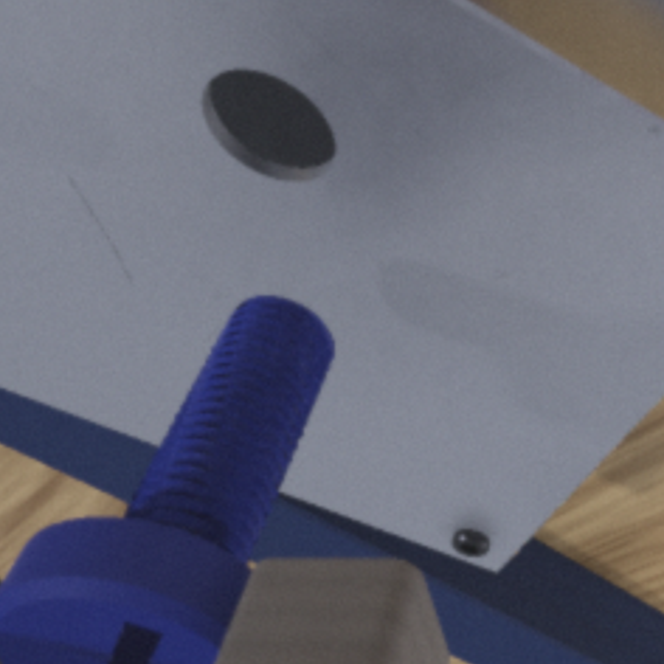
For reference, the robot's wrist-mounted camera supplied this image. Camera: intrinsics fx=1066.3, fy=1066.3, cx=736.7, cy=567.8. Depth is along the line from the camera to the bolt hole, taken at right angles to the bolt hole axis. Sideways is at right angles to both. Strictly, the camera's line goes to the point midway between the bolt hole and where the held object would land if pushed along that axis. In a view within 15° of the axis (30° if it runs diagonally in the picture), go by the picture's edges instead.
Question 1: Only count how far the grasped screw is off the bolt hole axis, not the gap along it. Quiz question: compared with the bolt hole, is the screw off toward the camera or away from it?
Away from it
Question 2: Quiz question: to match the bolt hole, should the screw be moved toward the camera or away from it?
Toward it
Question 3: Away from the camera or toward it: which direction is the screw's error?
Away from the camera.
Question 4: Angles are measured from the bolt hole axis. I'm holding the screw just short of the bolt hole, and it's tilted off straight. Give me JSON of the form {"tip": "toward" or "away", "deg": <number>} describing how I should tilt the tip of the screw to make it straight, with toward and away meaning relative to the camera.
{"tip": "toward", "deg": 10}
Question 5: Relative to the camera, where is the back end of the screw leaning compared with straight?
Toward the camera
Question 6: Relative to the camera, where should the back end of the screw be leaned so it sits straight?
Away from the camera
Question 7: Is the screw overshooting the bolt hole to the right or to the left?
right
